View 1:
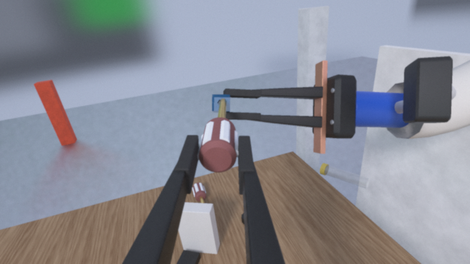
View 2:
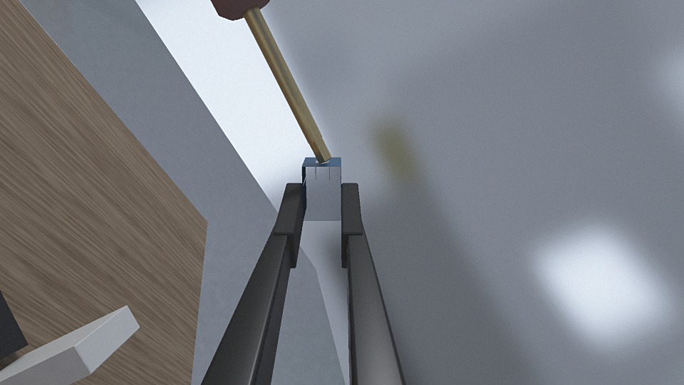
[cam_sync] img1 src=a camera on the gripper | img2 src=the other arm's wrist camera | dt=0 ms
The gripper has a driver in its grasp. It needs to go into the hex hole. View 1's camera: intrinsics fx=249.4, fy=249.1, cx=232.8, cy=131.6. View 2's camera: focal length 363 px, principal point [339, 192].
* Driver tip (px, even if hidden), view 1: [223, 101]
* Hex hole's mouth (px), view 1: [220, 102]
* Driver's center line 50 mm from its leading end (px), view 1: [221, 121]
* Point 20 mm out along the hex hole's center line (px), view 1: [219, 100]
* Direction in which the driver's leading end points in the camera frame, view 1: [0.00, -0.44, 0.90]
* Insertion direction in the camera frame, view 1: [0.00, -0.02, 1.00]
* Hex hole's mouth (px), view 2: [322, 161]
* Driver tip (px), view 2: [325, 160]
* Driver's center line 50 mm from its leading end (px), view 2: [270, 50]
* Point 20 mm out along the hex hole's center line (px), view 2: [321, 116]
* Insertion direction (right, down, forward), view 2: [0.00, 0.95, 0.32]
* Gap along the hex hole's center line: 1 mm
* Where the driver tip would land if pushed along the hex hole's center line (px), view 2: [325, 163]
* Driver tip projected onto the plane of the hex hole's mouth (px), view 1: [223, 101]

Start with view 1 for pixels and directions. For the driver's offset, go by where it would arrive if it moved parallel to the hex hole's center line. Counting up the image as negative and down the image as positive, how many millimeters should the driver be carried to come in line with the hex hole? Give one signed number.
+1 mm

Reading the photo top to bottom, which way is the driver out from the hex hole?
Toward the top

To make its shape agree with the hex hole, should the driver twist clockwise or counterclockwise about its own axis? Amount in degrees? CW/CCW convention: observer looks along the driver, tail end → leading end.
Hard to tell from this view: somewhere between 22° clockwise and 13° counterclockwise. I'd look again from closer, or from another side.

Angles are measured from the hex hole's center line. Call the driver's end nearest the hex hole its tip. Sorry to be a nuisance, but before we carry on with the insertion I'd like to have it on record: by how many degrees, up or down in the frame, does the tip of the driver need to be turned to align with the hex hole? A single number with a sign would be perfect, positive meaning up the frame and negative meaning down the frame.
-25°

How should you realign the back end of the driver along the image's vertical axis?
Tilt it up

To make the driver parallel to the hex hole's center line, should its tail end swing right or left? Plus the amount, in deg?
0°
